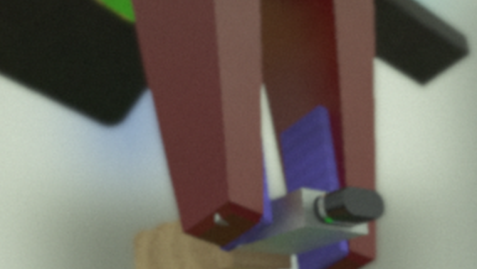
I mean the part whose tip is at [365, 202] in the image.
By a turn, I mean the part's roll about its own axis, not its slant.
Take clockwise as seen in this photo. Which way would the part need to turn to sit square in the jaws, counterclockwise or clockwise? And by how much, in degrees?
clockwise, 13.0°
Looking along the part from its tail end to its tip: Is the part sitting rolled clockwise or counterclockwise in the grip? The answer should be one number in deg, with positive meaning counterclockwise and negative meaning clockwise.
-13.0
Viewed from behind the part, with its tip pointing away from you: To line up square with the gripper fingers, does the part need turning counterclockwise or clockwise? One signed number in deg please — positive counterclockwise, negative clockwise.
13.0
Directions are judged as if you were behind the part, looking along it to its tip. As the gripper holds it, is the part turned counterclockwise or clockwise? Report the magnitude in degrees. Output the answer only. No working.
clockwise, 13.0°
